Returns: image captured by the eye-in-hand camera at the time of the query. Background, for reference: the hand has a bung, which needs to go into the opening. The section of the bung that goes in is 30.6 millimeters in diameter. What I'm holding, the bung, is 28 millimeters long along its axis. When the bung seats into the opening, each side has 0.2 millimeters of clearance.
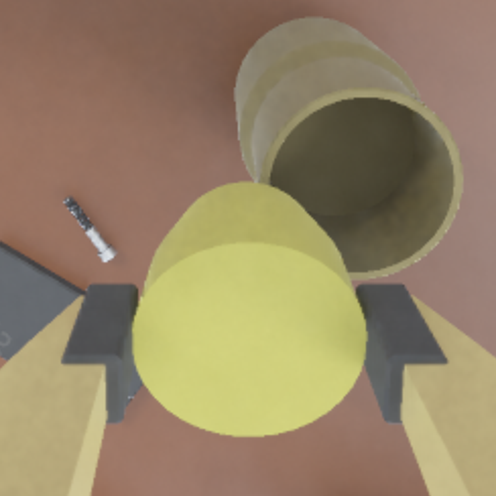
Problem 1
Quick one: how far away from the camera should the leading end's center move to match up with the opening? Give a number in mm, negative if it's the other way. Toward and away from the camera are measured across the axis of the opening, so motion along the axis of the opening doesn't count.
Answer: -3.6

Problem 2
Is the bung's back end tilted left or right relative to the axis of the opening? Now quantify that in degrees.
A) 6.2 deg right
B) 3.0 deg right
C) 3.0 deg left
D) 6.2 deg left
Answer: C

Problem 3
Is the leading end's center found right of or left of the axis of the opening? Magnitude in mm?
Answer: Left, 21.3 mm

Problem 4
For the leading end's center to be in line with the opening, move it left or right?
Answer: Right

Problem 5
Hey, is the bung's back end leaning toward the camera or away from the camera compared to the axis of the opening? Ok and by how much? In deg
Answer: Away, 6.7 deg
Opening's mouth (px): (361, 187)
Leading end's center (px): (245, 244)
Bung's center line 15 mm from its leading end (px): (247, 293)
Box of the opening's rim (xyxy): [269, 97, 453, 272]
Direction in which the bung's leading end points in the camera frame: [0.02, -0.40, 0.92]
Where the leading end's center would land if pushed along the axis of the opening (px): (245, 240)
